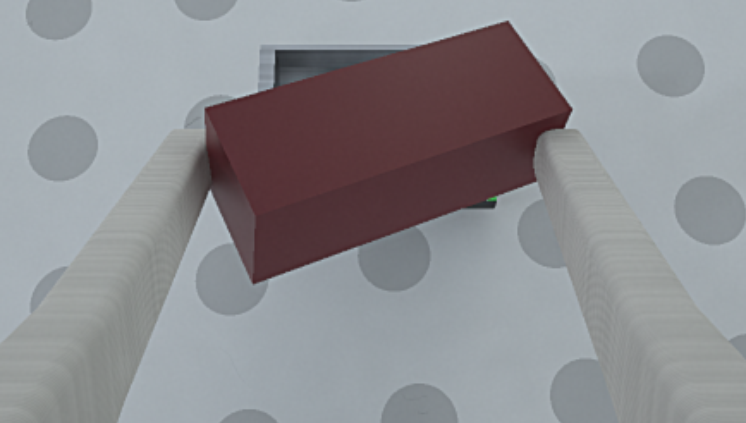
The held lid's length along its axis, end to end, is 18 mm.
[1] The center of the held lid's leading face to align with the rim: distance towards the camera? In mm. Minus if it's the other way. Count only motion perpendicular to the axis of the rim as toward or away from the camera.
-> -22.2
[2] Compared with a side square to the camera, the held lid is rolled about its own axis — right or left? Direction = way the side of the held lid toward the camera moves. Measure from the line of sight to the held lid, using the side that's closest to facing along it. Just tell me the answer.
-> Right
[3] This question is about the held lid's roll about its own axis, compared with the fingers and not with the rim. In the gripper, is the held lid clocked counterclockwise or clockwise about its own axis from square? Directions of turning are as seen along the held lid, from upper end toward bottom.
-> Counterclockwise
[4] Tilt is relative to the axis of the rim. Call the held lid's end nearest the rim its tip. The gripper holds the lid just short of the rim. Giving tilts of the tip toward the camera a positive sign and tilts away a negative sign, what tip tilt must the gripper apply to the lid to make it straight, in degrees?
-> -17°
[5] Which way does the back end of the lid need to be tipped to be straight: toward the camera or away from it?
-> The back end needs to be tipped toward the camera.
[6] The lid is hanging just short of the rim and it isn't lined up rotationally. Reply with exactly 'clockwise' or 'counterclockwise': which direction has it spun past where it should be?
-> counterclockwise
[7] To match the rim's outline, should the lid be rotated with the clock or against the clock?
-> with
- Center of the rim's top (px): [387, 84]
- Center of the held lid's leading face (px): [378, 182]
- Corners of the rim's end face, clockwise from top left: [260, 44], [514, 44], [518, 124], [256, 124]
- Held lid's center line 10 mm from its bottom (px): [386, 144]
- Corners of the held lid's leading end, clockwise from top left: [206, 183], [483, 95], [540, 181], [252, 285]
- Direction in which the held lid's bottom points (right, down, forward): [-0.13, 0.61, 0.78]
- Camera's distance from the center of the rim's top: 17.1 cm
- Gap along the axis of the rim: 13.6 mm
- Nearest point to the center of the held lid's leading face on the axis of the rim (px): [387, 51]
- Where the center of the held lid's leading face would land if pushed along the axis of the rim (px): [379, 206]
